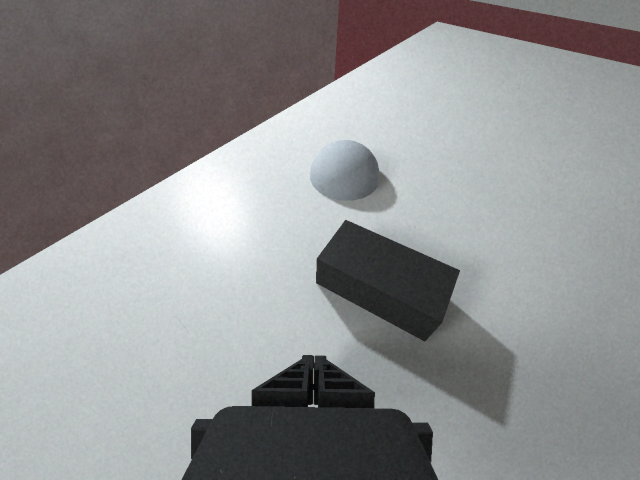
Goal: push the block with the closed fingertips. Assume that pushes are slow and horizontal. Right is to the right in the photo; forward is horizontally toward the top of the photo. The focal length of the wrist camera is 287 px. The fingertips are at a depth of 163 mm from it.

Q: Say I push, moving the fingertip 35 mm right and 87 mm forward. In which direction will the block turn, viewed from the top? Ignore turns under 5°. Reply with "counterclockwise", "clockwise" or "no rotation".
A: clockwise
